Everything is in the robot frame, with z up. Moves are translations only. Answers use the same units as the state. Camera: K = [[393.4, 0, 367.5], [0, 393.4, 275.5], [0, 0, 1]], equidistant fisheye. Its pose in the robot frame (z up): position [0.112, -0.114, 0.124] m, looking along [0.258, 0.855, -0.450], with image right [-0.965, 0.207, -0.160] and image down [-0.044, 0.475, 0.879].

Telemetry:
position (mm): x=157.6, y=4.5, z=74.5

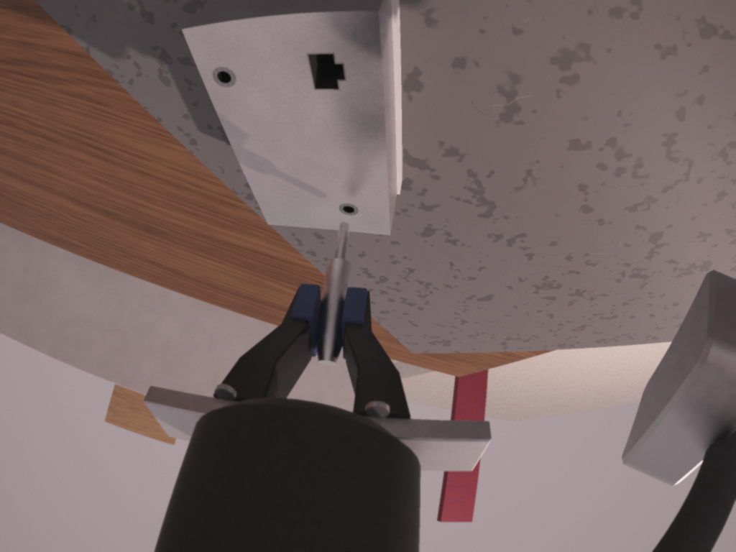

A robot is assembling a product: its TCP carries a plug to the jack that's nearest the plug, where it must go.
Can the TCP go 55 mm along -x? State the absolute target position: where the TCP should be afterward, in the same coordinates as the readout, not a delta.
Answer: x=102.6, y=4.5, z=74.5
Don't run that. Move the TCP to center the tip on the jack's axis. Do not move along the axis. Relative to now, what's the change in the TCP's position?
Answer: x=0.2, y=1.0, z=0.0
